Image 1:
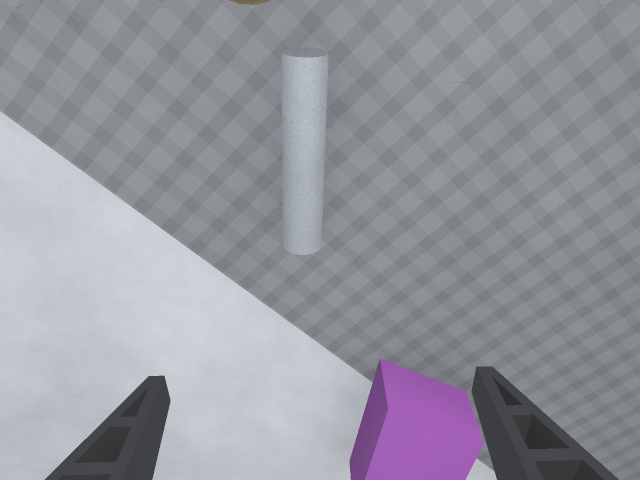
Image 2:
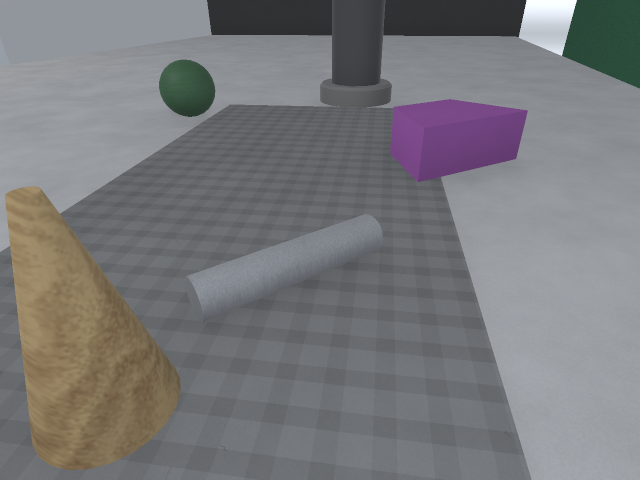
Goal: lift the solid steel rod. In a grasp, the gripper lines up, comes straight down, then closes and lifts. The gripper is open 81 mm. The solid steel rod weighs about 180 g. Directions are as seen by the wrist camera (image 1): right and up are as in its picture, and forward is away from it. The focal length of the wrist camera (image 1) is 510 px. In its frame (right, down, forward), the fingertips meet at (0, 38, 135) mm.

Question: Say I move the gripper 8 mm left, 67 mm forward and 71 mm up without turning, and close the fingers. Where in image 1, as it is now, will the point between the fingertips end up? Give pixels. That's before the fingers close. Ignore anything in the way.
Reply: (301, 156)

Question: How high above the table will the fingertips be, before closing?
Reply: 26 mm

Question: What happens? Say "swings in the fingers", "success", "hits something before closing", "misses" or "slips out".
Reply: misses

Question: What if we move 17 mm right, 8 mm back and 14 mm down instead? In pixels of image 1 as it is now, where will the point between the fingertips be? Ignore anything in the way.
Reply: (388, 449)

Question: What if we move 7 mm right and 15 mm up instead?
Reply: (347, 326)
